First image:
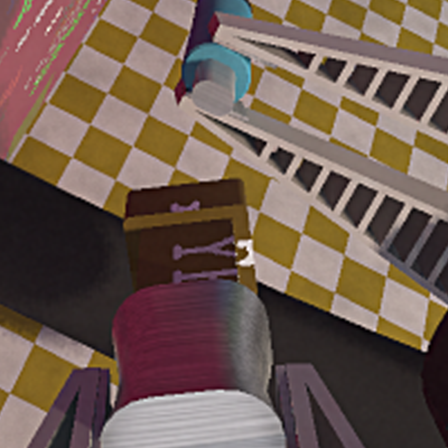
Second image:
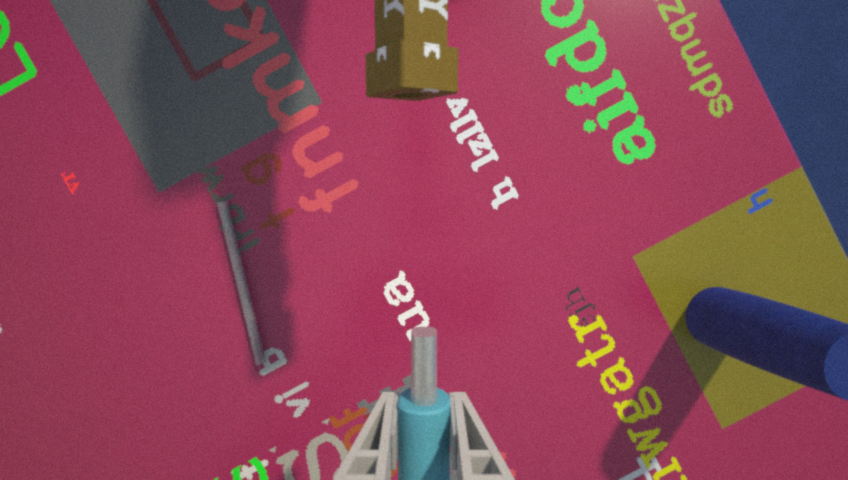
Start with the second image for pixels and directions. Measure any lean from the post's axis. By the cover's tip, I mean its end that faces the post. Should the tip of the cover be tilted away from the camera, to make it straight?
No
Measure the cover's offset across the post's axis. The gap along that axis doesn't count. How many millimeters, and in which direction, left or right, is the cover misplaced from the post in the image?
3 mm, left
